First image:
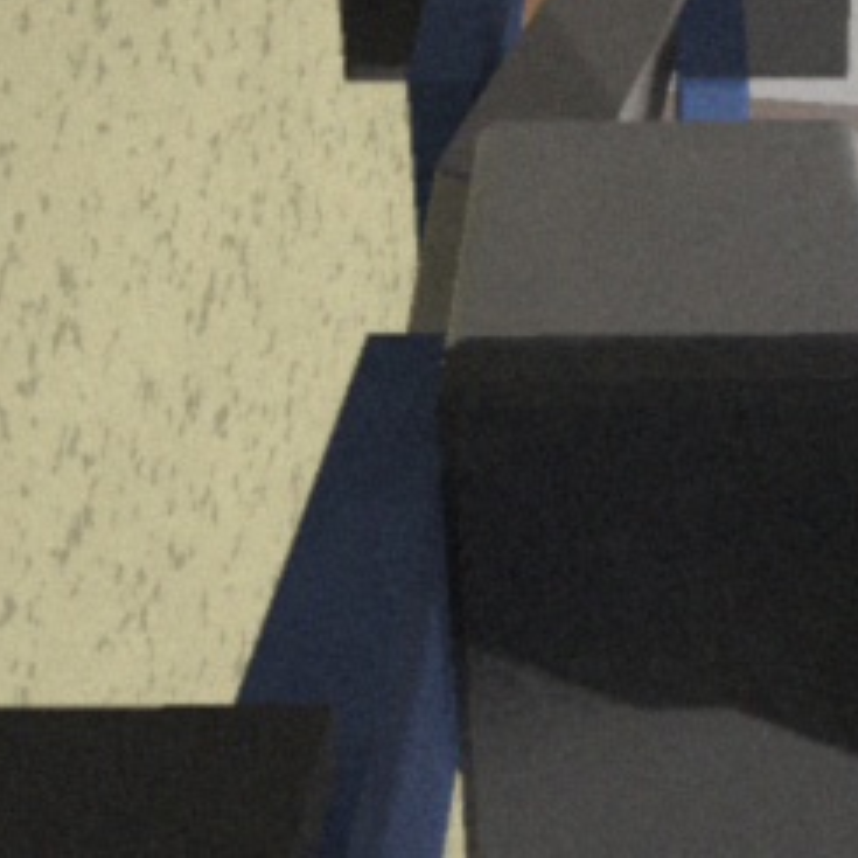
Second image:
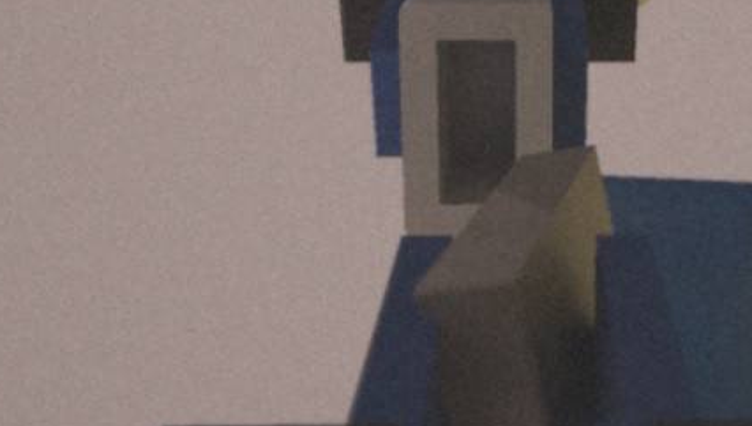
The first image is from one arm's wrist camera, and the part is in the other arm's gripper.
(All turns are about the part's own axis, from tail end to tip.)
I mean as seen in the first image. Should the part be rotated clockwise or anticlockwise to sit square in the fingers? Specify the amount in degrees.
12 degrees anticlockwise
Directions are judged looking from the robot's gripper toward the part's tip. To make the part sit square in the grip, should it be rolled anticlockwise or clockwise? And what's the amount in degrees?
12 degrees clockwise
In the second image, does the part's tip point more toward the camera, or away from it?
Away
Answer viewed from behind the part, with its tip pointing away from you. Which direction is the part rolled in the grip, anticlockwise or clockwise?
Anticlockwise
